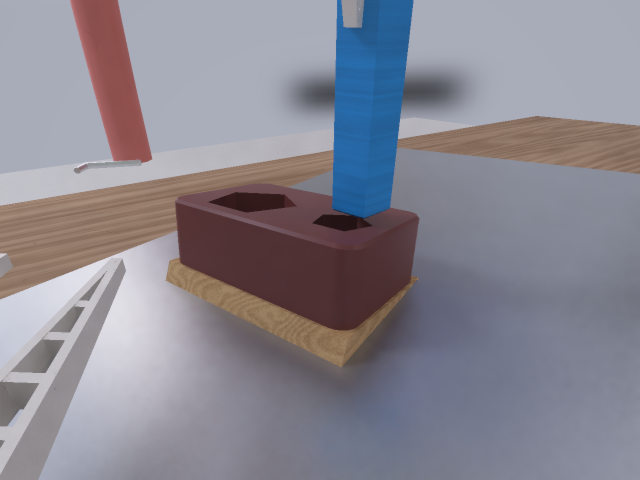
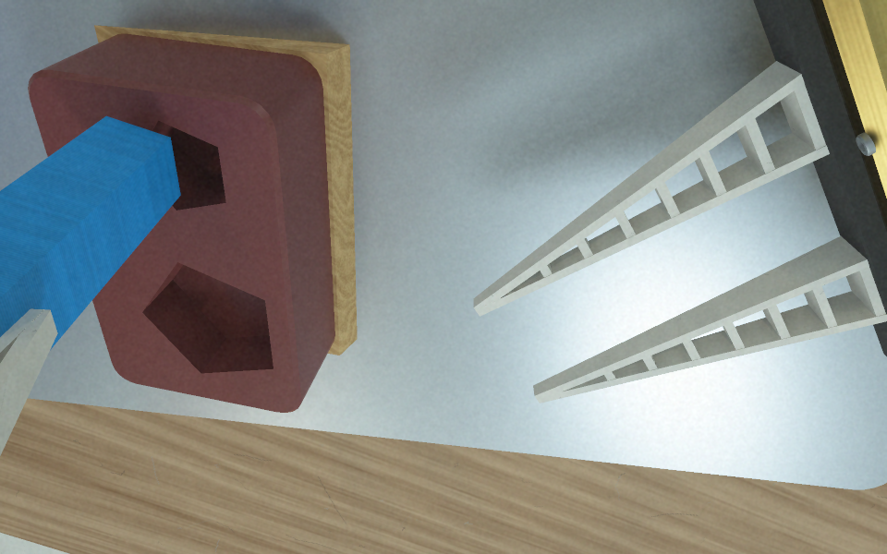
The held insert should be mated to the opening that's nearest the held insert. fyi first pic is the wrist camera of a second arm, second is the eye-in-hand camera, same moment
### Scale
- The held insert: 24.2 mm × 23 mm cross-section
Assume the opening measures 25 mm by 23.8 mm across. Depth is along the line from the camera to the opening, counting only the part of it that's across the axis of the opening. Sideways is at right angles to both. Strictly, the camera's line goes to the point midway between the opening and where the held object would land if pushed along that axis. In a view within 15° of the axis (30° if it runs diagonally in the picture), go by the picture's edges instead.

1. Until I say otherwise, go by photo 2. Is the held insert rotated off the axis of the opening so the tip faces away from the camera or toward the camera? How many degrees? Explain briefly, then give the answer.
If it were straight, the held insert would be seen about 44° from end-on
It's seen about 32° from end-on
Its tail end leans 44 - 32 = 12° toward the camera, so its tip points away from the camera
Answer: 12° away

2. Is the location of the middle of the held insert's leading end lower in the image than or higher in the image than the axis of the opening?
higher

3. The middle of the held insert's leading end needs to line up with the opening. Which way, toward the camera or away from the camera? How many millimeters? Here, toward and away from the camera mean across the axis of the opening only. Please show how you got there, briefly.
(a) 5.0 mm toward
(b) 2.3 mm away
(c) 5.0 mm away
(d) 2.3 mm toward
Photo 2: tip at (135, 163), opening at (182, 169)
Photo 1: tip at (359, 206), opening at (342, 221)
Let g be the gap along the axis, d the offset away from photo 2's camera, and s the offset downward in photo 2
s ≈ -7.9 mm
In photo 2 it looks 7.2 mm out along the axis: 0.66 g + 0.75 d + 0.02 s = 7.2
In photo 1 it looks 6.9 mm out along the axis: 0.96 g + 0.27 d - 0.04 s = 6.9
Solving: g = 5.4 mm, d = 5.0 mm
Answer: a

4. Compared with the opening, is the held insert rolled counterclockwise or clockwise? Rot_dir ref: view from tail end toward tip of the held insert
counterclockwise
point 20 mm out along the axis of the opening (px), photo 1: (345, 173)
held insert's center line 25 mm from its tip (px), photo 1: (363, 149)
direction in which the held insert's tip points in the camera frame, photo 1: [0.00, 0.86, 0.51]
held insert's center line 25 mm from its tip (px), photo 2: (88, 206)
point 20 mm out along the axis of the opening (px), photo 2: (137, 207)
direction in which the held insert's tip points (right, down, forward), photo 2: [0.01, -0.51, 0.86]
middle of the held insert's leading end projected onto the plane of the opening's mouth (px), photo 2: (147, 154)
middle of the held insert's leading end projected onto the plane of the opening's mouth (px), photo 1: (358, 218)
